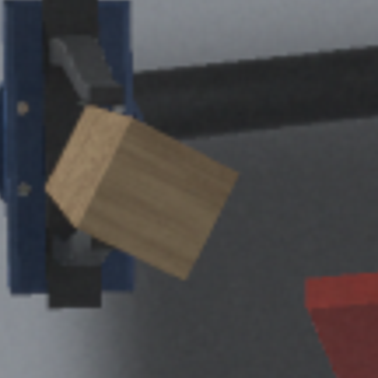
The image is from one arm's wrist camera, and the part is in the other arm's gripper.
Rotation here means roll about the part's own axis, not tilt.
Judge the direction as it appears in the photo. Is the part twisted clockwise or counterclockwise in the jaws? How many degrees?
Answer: Clockwise, 27 deg
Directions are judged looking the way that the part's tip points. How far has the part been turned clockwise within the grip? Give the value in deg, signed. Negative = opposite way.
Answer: -27
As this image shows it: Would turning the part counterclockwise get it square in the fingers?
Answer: Yes
